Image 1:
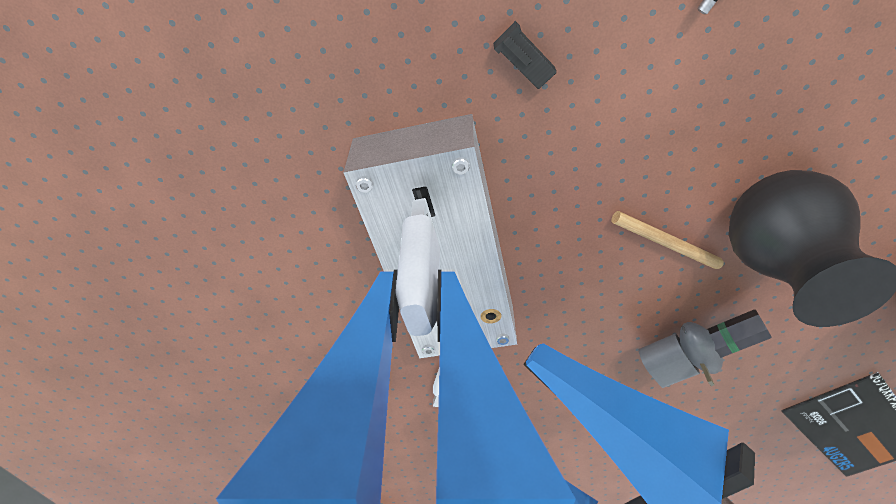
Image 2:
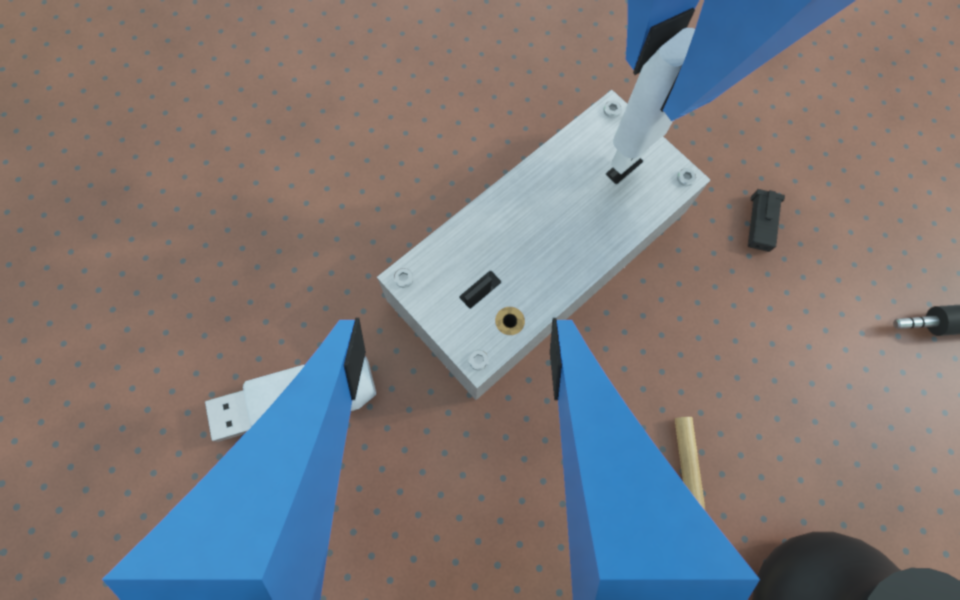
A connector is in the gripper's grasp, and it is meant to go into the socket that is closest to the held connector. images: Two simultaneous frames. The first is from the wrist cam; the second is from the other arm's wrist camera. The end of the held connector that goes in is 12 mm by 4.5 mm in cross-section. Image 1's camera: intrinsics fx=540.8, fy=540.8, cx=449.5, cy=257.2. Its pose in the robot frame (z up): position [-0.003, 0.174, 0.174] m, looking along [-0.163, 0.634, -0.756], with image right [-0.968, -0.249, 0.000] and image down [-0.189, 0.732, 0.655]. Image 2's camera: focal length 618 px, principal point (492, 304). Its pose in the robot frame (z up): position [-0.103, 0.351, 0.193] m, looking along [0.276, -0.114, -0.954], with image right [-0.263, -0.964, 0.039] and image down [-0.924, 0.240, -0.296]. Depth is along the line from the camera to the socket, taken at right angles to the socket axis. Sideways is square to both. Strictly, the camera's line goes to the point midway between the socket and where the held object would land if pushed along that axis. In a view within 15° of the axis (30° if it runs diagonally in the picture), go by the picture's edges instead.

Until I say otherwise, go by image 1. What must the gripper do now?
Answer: It's lined up and straight, so guide it straight in.

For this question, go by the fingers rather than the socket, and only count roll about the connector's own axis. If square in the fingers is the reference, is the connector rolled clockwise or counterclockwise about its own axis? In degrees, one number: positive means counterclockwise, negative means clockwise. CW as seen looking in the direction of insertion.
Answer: 13
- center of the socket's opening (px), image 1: (423, 202)
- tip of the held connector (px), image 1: (423, 213)
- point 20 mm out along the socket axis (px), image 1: (421, 239)
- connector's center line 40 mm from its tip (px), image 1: (417, 298)
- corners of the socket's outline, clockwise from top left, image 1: (411, 188), (426, 186), (435, 216), (421, 218)
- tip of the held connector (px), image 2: (628, 158)
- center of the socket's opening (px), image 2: (624, 167)
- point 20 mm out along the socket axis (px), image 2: (641, 131)
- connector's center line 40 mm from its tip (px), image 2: (671, 70)
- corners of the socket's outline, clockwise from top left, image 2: (604, 173), (632, 150), (644, 161), (616, 185)
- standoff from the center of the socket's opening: 6 mm
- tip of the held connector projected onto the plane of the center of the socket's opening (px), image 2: (624, 167)
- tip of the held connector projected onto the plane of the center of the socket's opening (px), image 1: (424, 203)

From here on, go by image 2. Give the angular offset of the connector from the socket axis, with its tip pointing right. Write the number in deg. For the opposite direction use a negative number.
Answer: 0
